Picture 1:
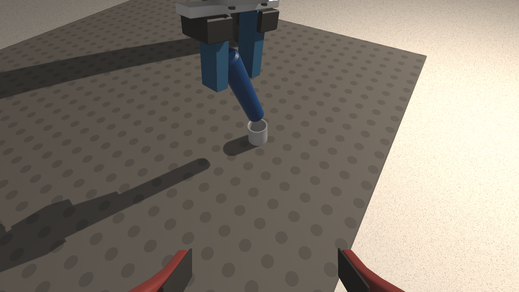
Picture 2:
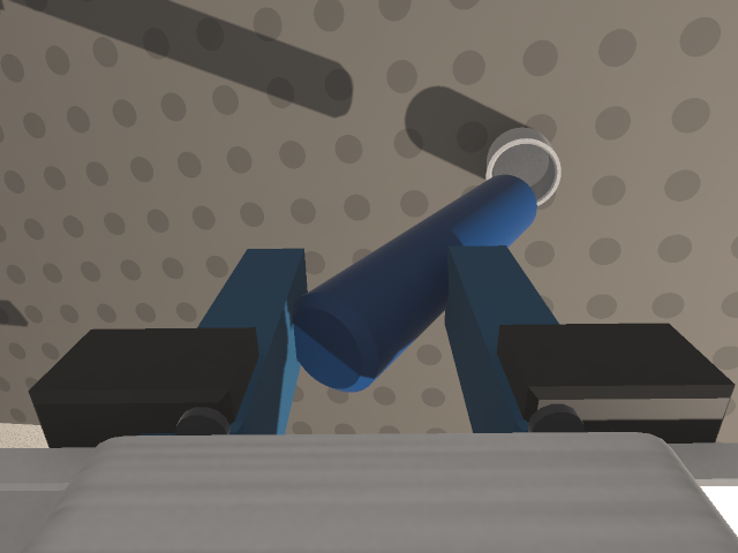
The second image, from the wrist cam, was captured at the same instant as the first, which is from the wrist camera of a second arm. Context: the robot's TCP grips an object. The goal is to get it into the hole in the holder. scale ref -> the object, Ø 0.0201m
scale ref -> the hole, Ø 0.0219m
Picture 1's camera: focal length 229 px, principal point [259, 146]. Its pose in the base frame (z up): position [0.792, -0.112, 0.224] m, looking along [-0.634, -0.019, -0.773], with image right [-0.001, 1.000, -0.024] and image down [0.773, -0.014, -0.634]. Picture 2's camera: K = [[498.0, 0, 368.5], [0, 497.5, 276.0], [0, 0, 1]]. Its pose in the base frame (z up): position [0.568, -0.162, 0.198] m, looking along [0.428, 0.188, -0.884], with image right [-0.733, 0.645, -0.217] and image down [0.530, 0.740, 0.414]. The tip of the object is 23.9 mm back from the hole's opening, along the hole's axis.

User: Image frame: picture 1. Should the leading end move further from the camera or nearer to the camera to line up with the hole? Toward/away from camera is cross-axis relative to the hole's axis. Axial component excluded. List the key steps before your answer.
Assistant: Picture 1: leading end at [256, 115], hole at [257, 125]
Picture 2: leading end at [507, 204], hole at [523, 175]
Let g be the gap along the axis, d the offset away from picture 1's camera, and s the offset to the right in picture 1
s ≈ -0.9 mm
In picture 1 it looks 11.8 mm out along the axis: 0.7 g + 0.71 d = 11.8
In picture 2 it looks -6.7 mm across the axis (right is positive): 0.92 d + 0.4 s = -6.7
Solving: g = 23.8 mm, d = -6.9 mm
Answer: further
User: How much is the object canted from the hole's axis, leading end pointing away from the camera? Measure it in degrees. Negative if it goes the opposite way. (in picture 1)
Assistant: 16
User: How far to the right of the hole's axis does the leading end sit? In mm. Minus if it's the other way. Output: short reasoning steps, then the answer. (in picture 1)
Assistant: Leading end at [256, 115], hole at [257, 125]
Gap along the axis ≈ 23.9 mm
Pushed straight in, it lands at [256, 129]
Its miss has a component of 0.7 px to the left
Scale that way ≈ 0.78 px/mm
Offset = 0.7 / 0.78 = 0.9 mm
Answer: -0.9
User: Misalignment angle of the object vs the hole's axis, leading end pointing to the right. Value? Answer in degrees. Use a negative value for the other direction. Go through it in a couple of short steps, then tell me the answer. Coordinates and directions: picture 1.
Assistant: Leading end at [256, 115]
50 mm back along its center line: [243, 90]
If it were straight, that would be at [254, 78]
The difference has a component of 11.3 px to the left
At about 1.0 px/mm, that's 11.3 / 1.0 = 11.3 mm
Its tail end leans asin(11.3 / 50) = 13° that way, so its leading end points to the right
Answer: 13
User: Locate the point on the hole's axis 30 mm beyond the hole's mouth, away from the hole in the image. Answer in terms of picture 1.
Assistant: [256, 107]
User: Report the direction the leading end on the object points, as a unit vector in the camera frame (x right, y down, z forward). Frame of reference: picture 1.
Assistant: [0.24, 0.38, 0.89]
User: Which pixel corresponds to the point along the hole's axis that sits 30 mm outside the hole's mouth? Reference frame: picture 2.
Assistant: [528, 198]
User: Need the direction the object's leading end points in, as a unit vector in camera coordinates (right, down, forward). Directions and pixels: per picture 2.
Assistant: [0.54, -0.37, 0.75]
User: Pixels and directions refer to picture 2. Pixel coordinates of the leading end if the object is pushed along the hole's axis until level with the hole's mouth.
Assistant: [505, 185]
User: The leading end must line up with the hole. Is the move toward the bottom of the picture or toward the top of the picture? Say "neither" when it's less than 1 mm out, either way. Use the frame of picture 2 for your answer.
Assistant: up
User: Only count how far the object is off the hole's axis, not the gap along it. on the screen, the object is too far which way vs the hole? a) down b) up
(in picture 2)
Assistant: a
